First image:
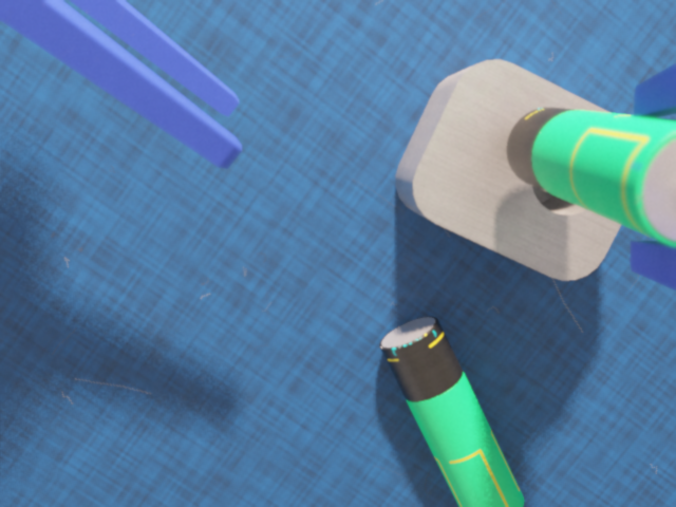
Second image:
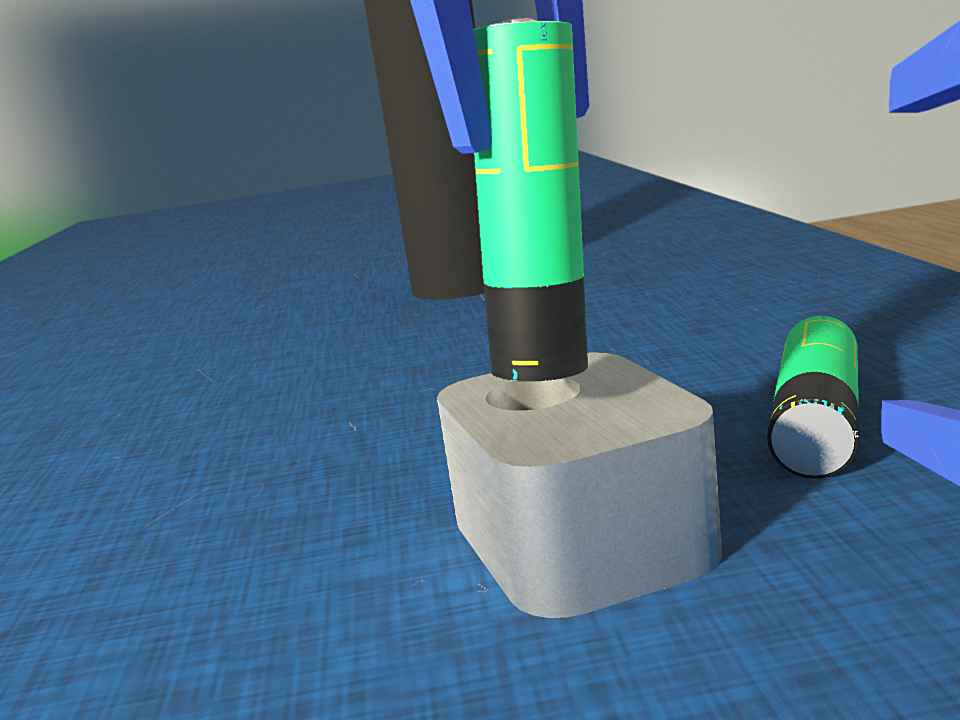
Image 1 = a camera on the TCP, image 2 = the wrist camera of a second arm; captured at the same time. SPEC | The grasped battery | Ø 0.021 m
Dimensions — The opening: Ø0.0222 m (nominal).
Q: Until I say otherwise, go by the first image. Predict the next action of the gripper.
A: Tilt the grasped battery's tail end 5° up in the image, pivoting on its leading end. Move the grasped battery 7.3 mm down in the image and 11.6 mm farther from the camera. Then push it straight in.
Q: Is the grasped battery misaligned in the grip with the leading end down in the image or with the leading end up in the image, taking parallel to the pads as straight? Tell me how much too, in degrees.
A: 10° up
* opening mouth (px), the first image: x=569, y=176
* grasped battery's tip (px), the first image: x=544, y=147
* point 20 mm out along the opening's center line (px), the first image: x=600, y=179
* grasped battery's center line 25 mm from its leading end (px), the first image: x=584, y=157
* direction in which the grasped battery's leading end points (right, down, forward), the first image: [-0.07, -0.25, 0.97]
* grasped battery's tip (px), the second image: x=539, y=369
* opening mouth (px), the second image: x=532, y=392
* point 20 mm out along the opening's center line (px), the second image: x=522, y=309
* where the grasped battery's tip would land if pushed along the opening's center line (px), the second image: x=544, y=412
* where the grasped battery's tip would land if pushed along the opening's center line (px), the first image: x=531, y=147
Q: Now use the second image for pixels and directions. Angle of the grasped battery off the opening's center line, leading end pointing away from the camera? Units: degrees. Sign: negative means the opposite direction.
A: -4
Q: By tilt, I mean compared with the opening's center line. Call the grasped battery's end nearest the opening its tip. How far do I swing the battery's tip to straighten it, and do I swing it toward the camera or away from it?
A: 4°, away from the camera
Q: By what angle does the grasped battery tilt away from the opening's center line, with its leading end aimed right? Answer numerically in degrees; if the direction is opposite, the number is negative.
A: -4
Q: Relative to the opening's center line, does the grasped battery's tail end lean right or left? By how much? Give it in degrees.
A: 4° right
